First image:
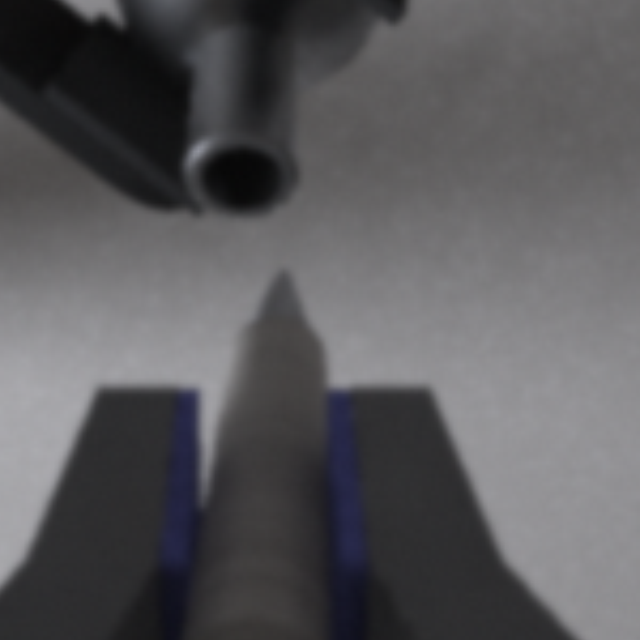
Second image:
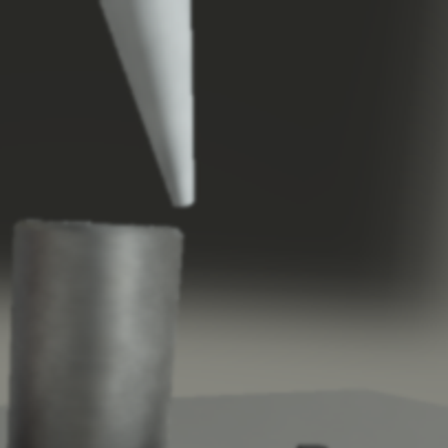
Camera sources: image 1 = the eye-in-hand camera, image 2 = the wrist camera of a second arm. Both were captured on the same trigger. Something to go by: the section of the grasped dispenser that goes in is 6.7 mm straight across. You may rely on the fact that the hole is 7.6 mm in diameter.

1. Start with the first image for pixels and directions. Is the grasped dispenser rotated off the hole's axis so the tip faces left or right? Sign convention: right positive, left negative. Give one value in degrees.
2
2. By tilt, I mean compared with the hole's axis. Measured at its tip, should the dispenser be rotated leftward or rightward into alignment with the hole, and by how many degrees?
Leftward, 2°
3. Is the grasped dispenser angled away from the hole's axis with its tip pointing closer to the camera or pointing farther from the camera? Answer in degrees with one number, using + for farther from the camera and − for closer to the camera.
22
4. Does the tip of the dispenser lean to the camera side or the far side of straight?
It leans to the far side, by 22°.
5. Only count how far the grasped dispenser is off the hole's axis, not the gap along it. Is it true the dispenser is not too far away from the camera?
No
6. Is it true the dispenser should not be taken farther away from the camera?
Yes
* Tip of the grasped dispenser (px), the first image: (283, 276)
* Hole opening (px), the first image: (241, 178)
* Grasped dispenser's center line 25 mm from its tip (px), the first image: (274, 406)
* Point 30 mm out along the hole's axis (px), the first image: (231, 454)
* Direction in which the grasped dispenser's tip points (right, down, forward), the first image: [0.04, -0.17, 0.98]
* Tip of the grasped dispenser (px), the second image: (183, 203)
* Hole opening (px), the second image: (98, 224)
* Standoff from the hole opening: 1.6 mm
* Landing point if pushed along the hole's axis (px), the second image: (181, 227)
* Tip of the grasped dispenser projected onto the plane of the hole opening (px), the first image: (283, 264)
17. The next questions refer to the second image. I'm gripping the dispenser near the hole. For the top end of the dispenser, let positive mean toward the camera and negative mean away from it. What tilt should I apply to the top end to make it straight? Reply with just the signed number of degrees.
-16
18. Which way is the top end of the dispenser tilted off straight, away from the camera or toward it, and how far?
Toward the camera, 16 degrees
